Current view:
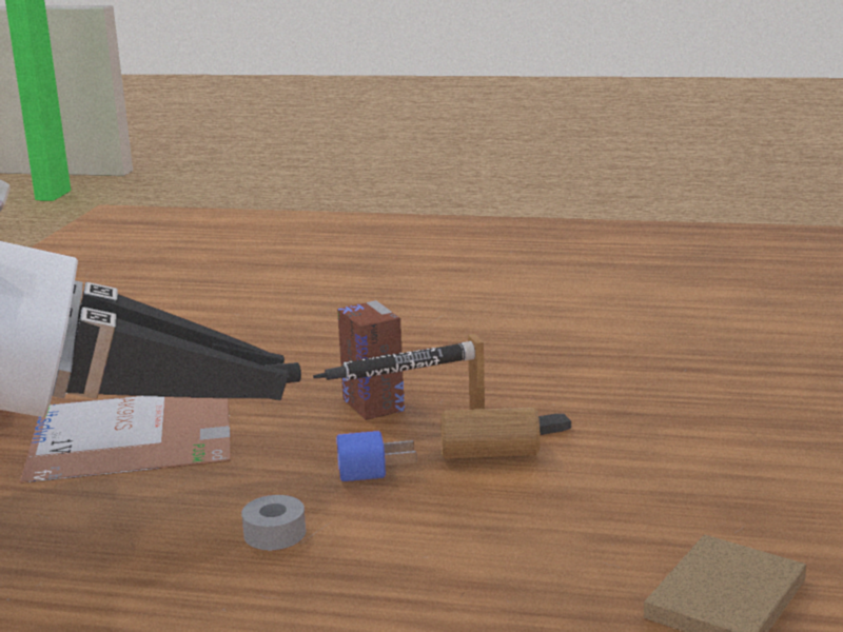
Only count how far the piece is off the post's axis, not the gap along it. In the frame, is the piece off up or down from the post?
up
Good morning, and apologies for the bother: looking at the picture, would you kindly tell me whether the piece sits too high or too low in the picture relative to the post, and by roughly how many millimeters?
Too high, by 4.0 mm
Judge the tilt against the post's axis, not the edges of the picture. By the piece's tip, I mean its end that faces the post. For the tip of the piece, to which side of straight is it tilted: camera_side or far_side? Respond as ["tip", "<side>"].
["tip", "far_side"]
